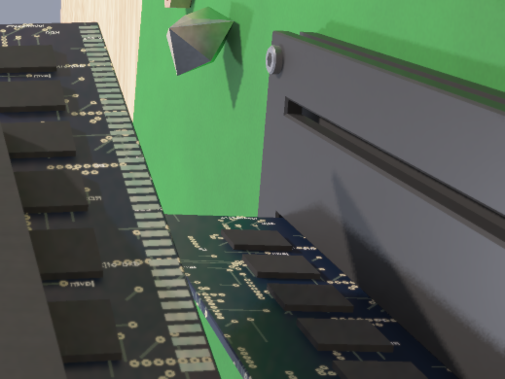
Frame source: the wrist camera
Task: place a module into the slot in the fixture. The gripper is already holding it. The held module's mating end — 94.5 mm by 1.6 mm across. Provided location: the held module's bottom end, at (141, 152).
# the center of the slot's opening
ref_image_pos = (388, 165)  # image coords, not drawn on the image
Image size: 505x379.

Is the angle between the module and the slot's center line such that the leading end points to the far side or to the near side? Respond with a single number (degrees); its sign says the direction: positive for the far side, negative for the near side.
-1

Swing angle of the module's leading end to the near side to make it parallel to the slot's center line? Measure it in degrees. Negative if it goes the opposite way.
-1

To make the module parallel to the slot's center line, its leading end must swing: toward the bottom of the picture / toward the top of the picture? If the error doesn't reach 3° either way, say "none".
down

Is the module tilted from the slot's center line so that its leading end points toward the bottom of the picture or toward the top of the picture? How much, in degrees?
4° up

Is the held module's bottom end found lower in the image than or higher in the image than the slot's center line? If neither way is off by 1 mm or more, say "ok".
ok

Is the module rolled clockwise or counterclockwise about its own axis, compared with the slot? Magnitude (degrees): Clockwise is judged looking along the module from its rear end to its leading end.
17° clockwise

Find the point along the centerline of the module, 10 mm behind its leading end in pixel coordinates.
(74, 155)

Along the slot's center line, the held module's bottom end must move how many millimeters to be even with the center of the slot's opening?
37.6 mm

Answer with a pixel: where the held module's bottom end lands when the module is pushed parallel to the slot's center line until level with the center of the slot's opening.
(388, 162)

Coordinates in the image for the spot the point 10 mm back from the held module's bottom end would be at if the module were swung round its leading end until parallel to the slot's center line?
(74, 150)

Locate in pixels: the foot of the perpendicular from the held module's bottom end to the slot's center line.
(141, 156)
